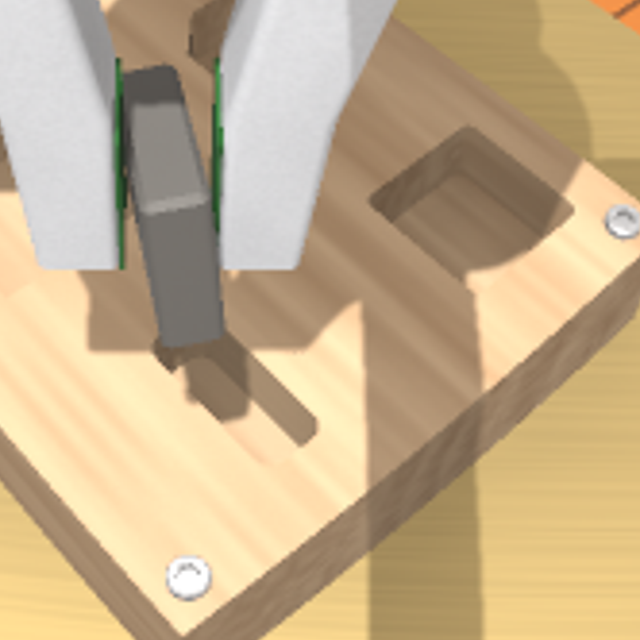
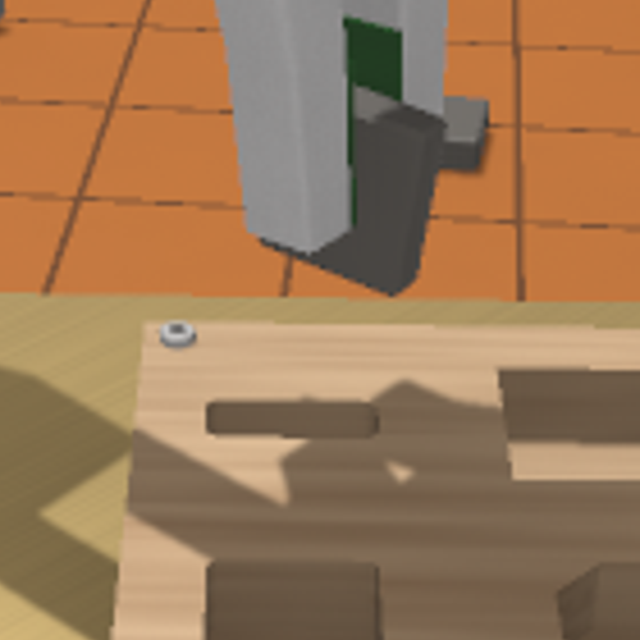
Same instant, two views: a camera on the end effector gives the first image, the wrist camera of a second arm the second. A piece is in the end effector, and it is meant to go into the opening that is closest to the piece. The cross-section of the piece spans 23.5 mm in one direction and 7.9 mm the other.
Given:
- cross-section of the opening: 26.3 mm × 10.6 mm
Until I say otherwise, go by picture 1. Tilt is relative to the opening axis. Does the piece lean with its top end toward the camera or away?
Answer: away
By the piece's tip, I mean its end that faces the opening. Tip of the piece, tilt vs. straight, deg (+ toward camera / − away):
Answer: 6°
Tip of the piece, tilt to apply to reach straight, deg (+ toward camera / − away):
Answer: -6°
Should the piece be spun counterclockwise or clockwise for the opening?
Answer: Counterclockwise
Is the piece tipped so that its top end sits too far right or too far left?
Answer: left
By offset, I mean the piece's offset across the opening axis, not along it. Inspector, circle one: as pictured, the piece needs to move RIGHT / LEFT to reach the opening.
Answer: Right
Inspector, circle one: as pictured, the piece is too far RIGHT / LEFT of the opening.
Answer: Left
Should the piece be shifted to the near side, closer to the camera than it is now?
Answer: Yes
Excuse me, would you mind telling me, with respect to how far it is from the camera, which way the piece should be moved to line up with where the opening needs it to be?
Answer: Nearer the camera
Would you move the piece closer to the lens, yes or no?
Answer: Yes
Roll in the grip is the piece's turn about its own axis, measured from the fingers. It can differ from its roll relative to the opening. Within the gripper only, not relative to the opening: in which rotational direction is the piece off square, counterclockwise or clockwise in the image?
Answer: Counterclockwise
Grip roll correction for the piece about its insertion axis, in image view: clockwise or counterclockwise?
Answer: clockwise
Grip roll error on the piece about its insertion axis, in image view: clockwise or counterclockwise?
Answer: counterclockwise
